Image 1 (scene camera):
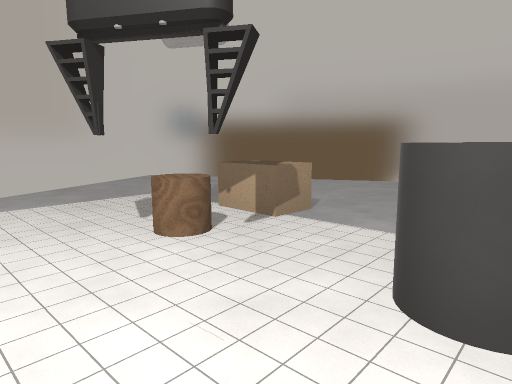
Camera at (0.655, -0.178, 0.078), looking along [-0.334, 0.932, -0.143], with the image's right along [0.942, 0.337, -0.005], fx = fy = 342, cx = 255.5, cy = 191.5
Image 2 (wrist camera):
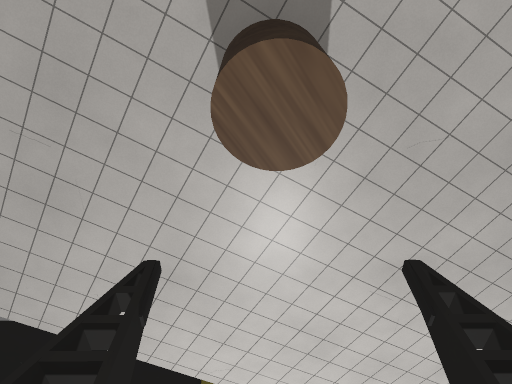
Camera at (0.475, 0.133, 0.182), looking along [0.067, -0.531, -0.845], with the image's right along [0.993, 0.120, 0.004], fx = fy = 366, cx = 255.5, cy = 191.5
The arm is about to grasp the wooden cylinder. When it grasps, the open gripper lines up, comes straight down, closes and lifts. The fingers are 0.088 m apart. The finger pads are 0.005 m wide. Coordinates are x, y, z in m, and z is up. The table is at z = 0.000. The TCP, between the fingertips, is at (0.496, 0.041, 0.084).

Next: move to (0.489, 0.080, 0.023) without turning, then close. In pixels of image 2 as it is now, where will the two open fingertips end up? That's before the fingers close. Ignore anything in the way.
(173, 103) and (371, 103)

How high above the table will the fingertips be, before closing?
0.023 m

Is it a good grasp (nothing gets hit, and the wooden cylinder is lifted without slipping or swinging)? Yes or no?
Yes
